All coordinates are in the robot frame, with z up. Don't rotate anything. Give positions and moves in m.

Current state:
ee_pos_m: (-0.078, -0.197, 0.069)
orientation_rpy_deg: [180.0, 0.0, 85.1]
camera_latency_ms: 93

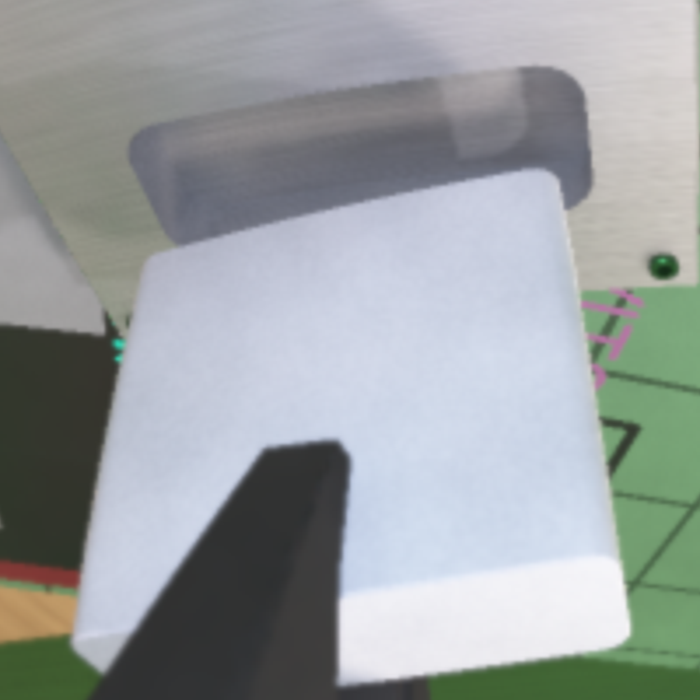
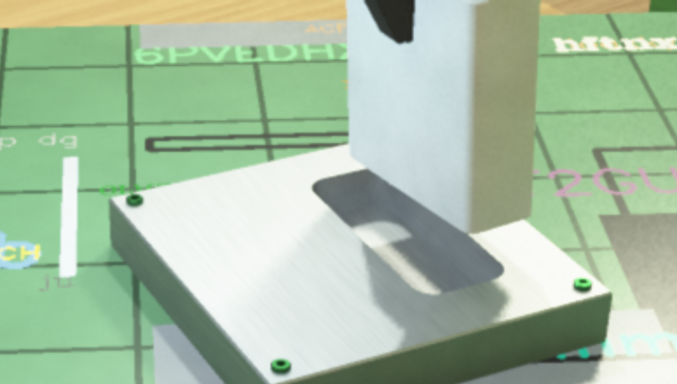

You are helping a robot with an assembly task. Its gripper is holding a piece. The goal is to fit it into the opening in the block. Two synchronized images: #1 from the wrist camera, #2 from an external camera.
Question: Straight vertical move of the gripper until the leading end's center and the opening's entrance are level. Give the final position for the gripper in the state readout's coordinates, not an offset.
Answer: (-0.078, -0.197, 0.058)
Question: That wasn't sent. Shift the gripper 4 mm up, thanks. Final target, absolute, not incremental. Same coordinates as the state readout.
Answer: (-0.078, -0.197, 0.073)
